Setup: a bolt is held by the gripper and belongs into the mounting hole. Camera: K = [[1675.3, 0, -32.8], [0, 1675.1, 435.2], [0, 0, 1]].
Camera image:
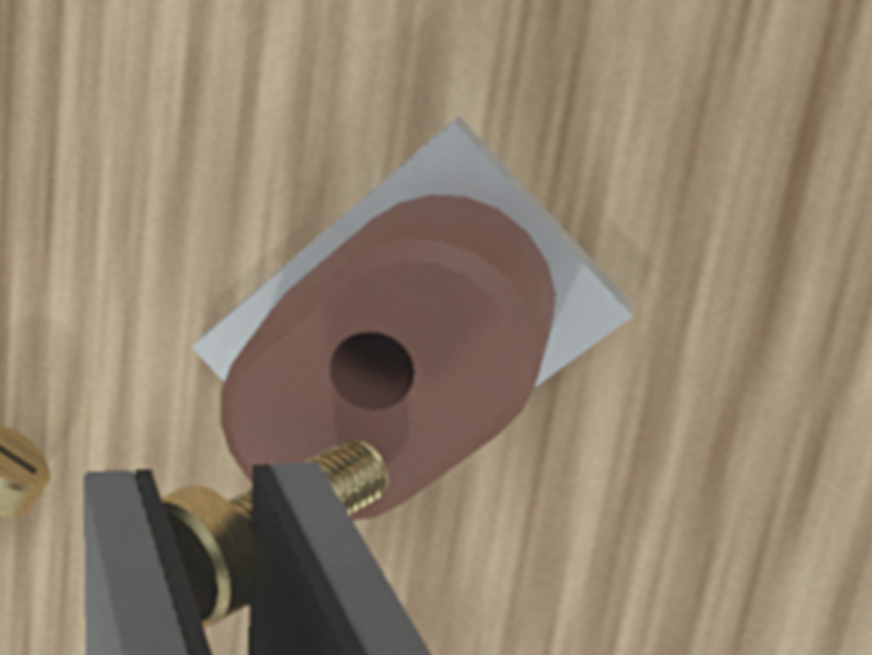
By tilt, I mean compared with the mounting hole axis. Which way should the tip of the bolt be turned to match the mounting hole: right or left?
Left
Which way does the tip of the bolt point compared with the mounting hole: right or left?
Right
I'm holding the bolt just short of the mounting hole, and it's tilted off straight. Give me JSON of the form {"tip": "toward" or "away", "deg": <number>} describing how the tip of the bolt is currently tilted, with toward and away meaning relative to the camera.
{"tip": "toward", "deg": 15}
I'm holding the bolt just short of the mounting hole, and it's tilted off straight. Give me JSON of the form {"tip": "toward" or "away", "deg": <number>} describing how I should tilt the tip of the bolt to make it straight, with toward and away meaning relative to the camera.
{"tip": "away", "deg": 15}
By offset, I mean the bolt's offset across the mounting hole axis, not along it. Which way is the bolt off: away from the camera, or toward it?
away
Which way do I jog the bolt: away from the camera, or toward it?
toward
